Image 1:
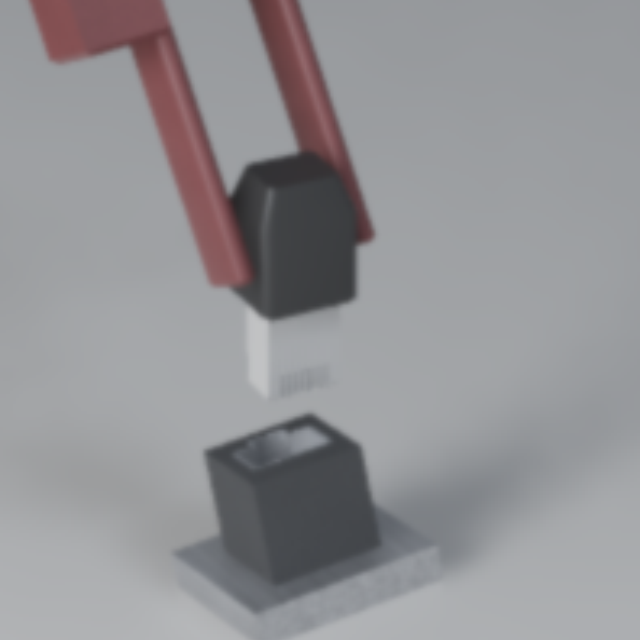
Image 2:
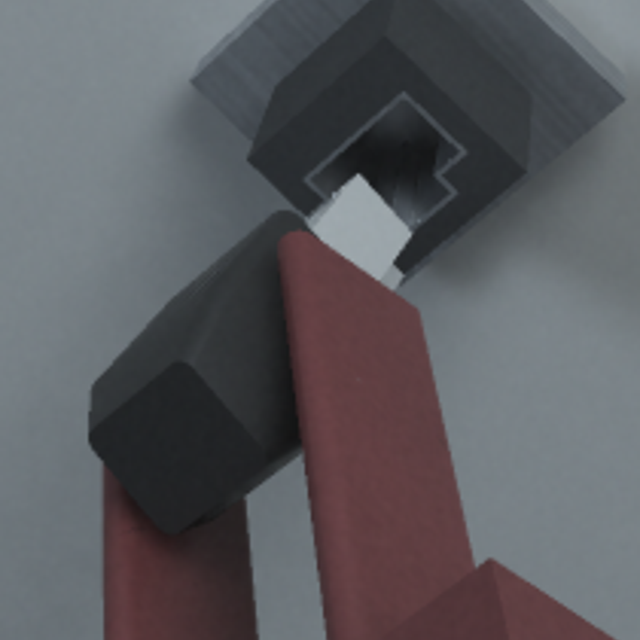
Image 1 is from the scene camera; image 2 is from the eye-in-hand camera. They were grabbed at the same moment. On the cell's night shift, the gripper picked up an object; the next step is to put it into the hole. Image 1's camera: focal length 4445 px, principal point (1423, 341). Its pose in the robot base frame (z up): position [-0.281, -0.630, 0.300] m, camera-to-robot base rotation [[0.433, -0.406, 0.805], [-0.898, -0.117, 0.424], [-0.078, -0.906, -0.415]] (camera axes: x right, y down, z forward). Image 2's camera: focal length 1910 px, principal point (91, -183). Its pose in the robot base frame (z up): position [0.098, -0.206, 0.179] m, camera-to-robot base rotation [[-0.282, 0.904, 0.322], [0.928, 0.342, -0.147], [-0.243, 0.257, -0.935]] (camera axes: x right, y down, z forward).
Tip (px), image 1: (294, 382)
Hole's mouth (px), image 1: (282, 447)
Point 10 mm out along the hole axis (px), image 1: (269, 387)
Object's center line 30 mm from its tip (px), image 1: (292, 204)
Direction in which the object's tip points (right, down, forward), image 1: [-0.11, 0.87, 0.48]
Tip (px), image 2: (339, 240)
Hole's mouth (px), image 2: (384, 166)
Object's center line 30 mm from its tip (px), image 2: (206, 409)
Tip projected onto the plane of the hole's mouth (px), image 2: (352, 191)
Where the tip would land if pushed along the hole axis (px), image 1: (306, 439)
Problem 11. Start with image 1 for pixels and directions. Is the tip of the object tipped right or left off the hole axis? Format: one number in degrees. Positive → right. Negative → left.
-9
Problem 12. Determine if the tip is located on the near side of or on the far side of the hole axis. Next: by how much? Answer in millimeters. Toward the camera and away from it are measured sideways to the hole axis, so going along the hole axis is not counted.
Far side, 1 mm
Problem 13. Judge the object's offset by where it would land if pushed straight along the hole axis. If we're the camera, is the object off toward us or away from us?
away from us
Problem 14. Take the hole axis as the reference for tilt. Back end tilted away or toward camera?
toward
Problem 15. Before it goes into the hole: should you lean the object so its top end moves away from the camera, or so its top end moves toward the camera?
away
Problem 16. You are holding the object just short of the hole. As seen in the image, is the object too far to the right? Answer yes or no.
Yes
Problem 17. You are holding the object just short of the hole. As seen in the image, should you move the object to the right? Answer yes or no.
No
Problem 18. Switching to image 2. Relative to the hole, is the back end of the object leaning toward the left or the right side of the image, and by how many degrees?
Toward the left side, 11 degrees
